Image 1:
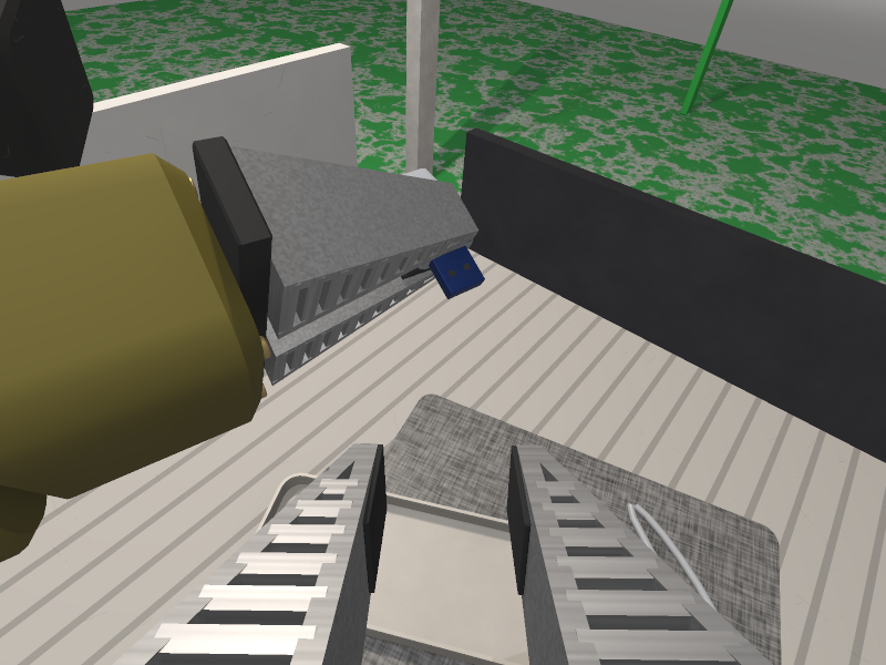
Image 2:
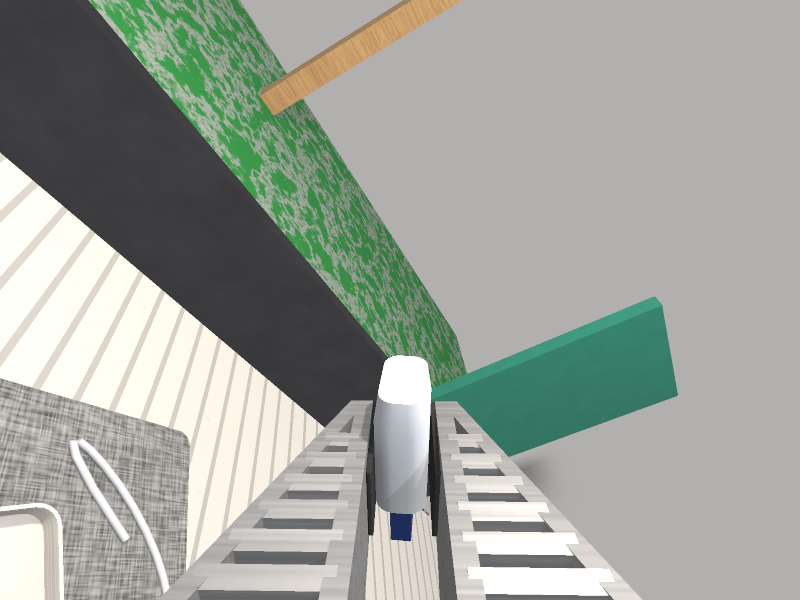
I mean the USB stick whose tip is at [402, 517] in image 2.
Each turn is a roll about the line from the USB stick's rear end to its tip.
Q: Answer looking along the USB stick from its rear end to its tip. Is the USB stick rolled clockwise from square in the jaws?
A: Yes
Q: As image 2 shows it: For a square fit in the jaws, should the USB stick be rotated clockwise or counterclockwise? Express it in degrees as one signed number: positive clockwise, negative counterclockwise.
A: -4.7
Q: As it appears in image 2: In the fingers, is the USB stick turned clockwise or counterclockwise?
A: Clockwise
